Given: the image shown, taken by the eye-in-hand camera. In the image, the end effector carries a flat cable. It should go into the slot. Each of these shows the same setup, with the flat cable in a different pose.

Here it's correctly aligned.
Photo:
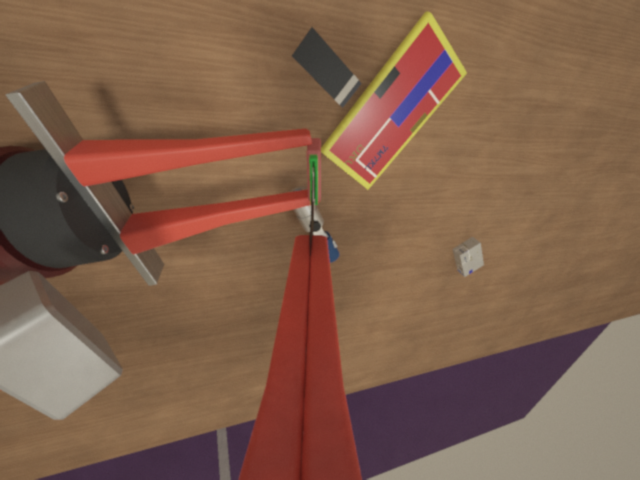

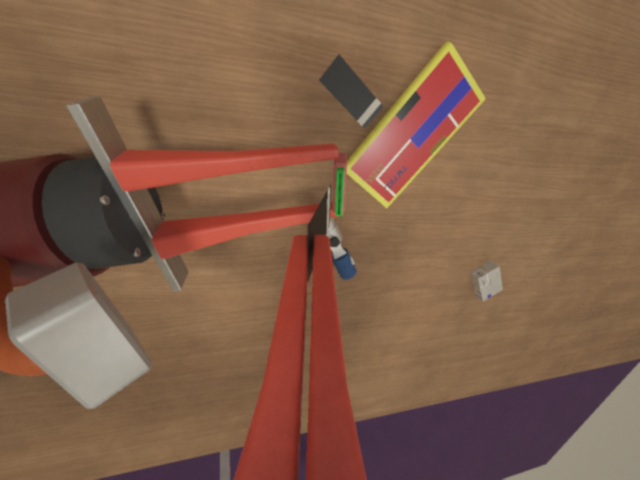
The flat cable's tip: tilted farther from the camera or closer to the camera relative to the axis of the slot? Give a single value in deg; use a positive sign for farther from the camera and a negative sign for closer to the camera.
10.7
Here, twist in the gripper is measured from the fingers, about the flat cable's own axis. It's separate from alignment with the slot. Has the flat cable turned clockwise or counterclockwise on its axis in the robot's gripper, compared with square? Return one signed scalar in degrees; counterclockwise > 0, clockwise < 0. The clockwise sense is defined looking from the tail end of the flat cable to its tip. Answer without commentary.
-1.3
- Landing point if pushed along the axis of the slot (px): [330, 201]

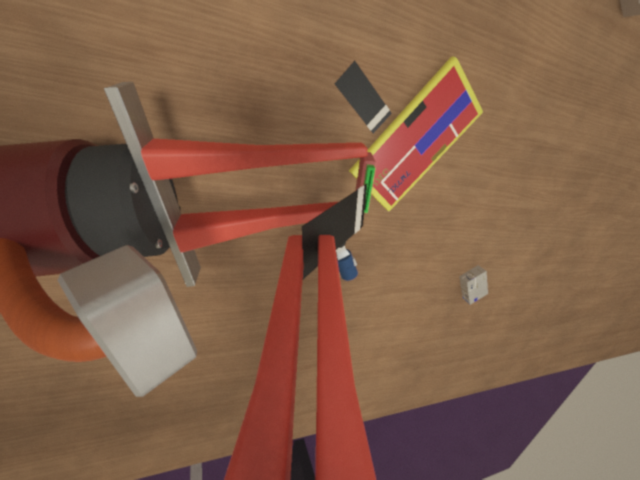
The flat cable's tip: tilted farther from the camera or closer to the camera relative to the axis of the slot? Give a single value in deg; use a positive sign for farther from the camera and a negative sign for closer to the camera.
16.3
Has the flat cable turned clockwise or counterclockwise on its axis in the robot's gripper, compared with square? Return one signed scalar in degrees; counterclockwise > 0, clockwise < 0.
-1.5
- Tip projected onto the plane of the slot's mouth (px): [361, 191]

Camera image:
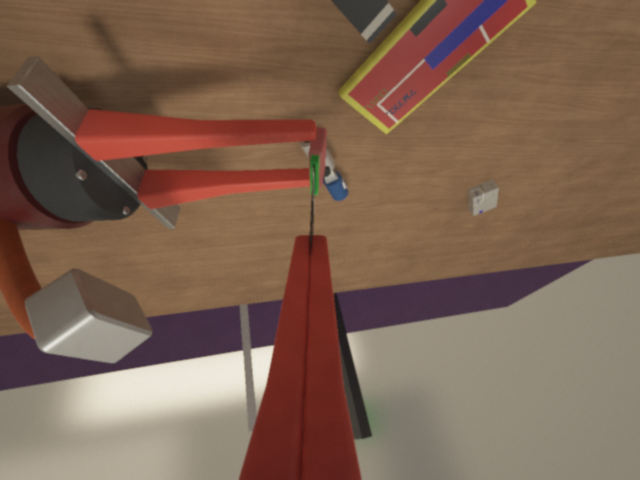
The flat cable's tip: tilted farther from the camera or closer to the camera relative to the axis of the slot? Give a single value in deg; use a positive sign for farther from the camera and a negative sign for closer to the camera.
23.7
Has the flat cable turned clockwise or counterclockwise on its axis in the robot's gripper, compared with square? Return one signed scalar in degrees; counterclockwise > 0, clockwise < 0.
0.0
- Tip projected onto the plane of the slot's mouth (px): [315, 177]

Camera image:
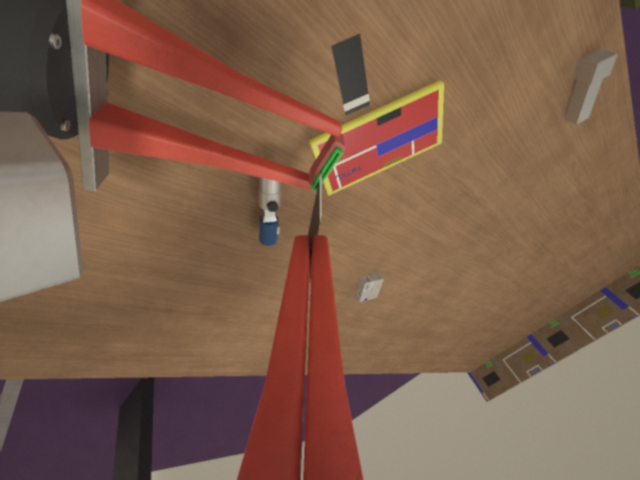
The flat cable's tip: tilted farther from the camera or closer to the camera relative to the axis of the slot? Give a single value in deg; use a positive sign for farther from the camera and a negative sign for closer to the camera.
5.1
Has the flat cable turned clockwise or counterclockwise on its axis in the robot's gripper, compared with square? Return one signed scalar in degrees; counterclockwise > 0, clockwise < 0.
-0.2
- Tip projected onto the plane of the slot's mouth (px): [321, 179]
